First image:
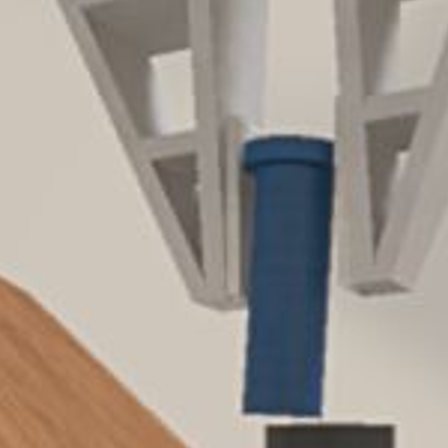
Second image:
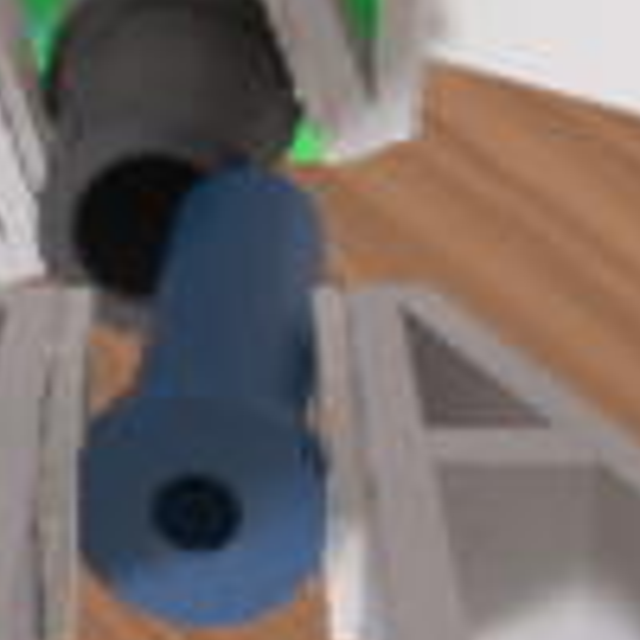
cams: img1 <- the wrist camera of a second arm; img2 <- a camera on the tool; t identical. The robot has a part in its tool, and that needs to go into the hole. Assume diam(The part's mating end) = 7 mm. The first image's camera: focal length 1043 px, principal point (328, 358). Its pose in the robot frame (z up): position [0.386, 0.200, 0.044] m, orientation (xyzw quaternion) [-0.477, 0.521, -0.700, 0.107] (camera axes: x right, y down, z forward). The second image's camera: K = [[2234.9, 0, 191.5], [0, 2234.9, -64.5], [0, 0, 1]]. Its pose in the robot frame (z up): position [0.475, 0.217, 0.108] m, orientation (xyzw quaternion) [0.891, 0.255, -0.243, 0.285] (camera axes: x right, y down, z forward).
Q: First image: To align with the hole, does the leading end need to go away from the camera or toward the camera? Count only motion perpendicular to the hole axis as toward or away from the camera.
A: toward

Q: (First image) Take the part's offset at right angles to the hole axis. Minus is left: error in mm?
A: -4 mm

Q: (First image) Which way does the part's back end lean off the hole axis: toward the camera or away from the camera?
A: toward

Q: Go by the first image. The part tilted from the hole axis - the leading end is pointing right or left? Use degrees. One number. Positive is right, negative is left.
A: -3.1
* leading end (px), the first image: (281, 416)
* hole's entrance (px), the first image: (330, 425)
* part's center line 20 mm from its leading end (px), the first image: (295, 187)
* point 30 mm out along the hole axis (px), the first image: (330, 80)
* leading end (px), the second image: (251, 238)
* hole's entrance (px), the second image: (154, 230)
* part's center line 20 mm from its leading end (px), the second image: (205, 465)
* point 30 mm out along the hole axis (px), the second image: (101, 620)
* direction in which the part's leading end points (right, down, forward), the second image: [0.11, -0.30, 0.95]
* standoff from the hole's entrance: 0.1 cm
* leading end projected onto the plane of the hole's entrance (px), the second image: (251, 230)
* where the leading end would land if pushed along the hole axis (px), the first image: (281, 426)

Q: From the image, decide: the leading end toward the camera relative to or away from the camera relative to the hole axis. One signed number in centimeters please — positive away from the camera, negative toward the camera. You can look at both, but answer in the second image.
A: 0.0

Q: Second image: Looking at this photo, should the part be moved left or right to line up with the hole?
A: It should be moved left.

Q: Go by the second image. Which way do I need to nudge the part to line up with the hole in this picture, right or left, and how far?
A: Left, 4 mm
